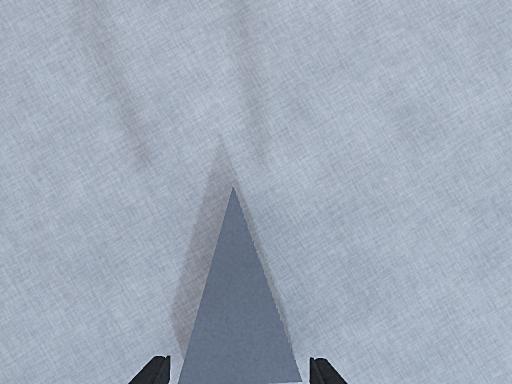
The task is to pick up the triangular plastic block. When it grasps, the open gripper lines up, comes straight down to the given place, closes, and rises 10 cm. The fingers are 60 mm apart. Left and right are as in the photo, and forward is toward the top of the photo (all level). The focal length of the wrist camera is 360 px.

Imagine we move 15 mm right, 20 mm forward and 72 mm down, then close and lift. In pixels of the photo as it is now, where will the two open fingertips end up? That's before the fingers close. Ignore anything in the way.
[217, 281] and [311, 283]

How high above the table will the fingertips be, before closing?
7 mm

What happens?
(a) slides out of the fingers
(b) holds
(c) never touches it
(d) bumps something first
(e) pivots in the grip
d

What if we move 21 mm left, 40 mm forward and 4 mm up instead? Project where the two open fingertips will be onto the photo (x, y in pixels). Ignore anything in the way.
[116, 277] and [260, 280]

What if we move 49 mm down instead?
[188, 326] and [293, 328]
